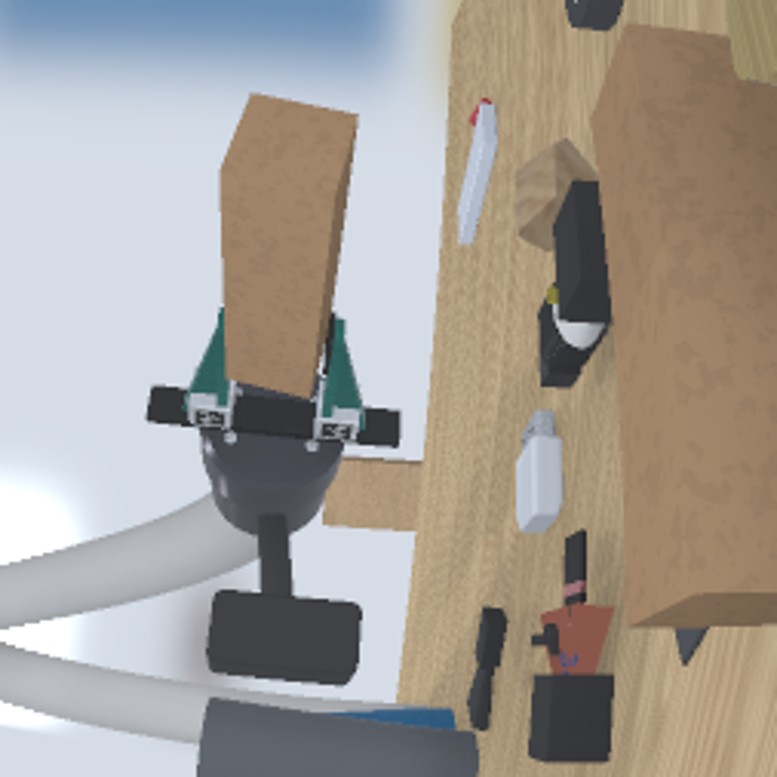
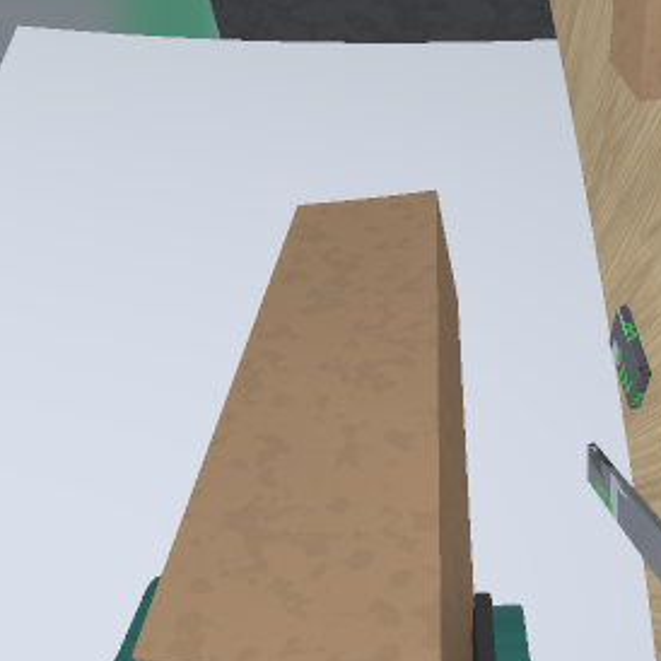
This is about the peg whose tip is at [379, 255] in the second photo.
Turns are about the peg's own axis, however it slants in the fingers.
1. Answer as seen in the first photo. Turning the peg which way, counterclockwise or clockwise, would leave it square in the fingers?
Counterclockwise

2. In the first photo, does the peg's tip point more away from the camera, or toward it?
Toward

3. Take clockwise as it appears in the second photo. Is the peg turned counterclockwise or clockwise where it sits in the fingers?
Counterclockwise
